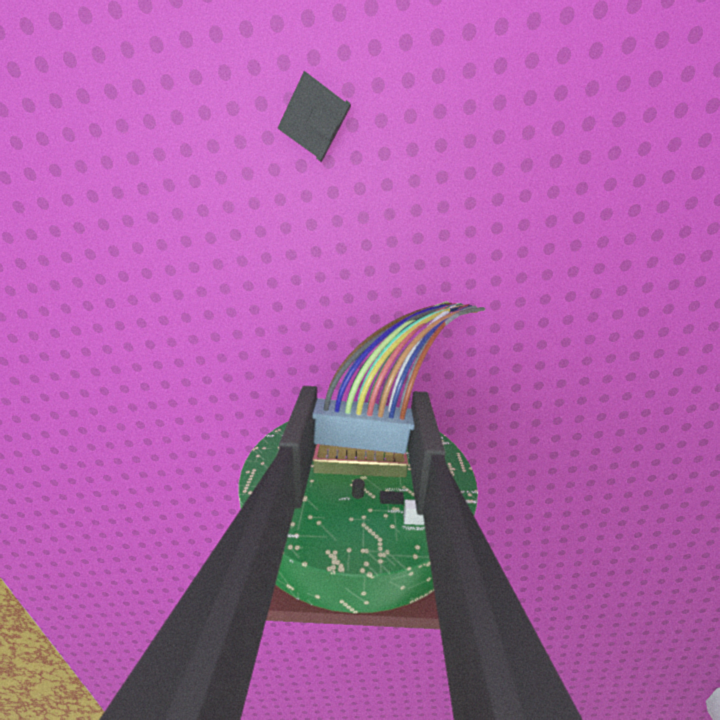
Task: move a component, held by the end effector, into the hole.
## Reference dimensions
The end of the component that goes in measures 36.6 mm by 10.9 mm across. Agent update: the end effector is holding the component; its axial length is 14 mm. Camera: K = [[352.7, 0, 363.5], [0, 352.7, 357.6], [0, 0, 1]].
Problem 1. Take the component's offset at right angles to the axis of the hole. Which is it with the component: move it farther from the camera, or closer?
Move it farther from the camera, 7.2 mm.

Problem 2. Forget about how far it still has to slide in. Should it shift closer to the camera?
No

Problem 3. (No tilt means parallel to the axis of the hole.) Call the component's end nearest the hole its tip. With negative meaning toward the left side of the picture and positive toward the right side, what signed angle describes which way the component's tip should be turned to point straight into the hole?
+4°

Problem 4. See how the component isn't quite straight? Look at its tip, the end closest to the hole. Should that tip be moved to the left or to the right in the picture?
Right
